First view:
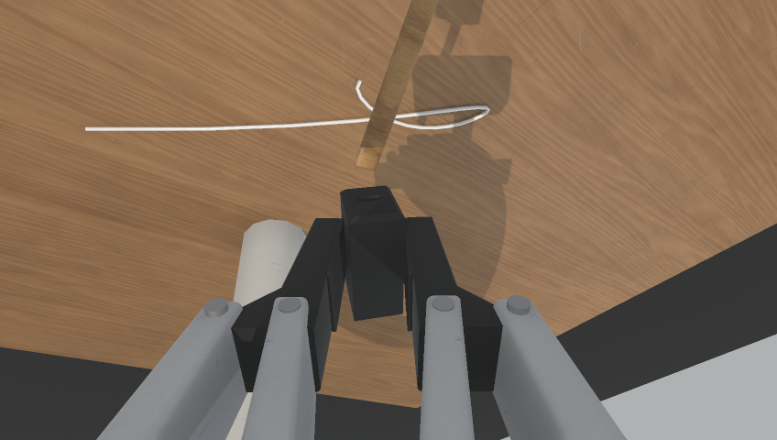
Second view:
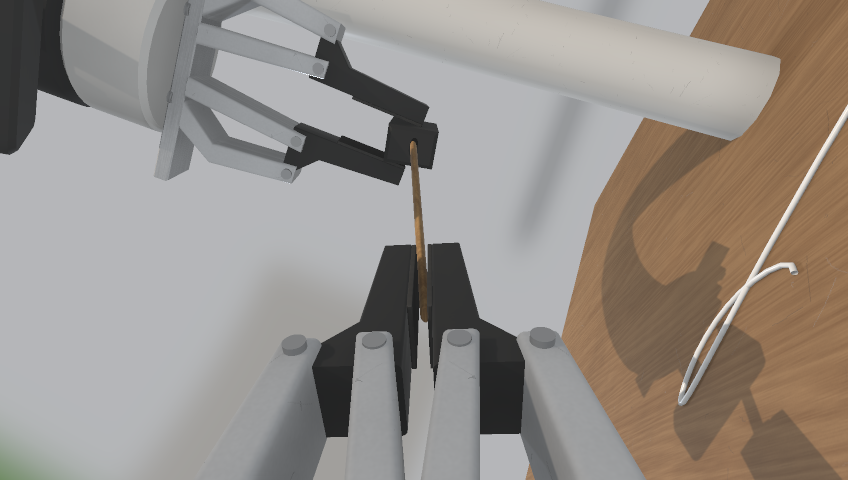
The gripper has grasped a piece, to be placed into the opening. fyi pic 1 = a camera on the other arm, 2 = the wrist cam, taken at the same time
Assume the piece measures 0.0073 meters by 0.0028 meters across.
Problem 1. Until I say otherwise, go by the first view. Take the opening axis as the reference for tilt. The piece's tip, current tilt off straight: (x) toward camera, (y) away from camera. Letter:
x
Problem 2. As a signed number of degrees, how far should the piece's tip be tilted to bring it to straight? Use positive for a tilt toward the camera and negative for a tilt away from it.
-11.6°
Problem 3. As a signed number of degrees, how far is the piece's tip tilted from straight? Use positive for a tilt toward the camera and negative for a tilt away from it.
+11.6°
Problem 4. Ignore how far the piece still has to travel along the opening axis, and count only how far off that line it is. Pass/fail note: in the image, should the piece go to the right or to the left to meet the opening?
To the right
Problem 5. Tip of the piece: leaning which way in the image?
Left
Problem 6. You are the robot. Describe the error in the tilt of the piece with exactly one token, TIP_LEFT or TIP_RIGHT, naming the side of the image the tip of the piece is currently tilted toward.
TIP_LEFT
